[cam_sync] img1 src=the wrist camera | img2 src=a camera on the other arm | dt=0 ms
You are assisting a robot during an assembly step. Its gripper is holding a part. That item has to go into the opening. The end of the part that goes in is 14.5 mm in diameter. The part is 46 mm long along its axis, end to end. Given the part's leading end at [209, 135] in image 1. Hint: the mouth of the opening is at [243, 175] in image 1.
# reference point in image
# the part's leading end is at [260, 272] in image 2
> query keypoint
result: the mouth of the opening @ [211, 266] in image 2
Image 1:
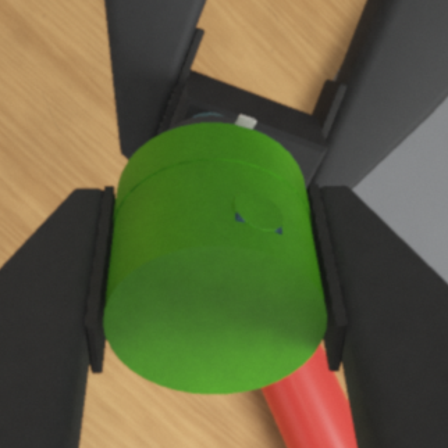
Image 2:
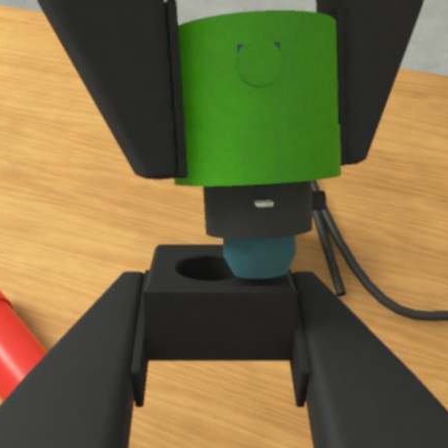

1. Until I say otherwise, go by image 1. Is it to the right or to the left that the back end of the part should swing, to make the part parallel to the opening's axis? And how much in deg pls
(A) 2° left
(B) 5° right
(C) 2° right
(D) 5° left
C
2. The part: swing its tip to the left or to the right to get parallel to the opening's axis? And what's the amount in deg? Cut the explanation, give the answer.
2° left
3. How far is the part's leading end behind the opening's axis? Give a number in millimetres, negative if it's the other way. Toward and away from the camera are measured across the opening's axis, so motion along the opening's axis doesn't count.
-10.0
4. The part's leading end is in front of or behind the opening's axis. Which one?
In front
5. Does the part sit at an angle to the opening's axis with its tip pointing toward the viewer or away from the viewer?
Toward
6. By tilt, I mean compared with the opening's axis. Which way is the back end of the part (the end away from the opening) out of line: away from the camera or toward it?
Away from the camera
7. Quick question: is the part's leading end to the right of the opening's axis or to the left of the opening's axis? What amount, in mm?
5.9 mm left
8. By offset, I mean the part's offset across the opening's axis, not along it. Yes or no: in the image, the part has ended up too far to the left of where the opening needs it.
Yes
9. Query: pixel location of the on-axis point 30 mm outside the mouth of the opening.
[256, 264]
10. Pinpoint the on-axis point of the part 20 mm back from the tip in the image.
[211, 204]
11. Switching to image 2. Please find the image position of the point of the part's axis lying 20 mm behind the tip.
[256, 172]
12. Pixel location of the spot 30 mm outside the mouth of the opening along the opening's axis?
[211, 122]
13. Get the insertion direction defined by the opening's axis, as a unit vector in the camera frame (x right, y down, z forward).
[0.00, 0.95, 0.32]
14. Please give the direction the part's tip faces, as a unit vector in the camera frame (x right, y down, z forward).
[0.06, 0.98, 0.16]
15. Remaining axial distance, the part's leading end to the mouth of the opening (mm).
1.1 mm
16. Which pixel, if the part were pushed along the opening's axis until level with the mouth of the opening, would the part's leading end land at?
[260, 277]
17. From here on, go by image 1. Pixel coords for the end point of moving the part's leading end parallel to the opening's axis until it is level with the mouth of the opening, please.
[208, 133]
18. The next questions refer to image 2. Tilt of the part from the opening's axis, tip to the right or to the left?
Right
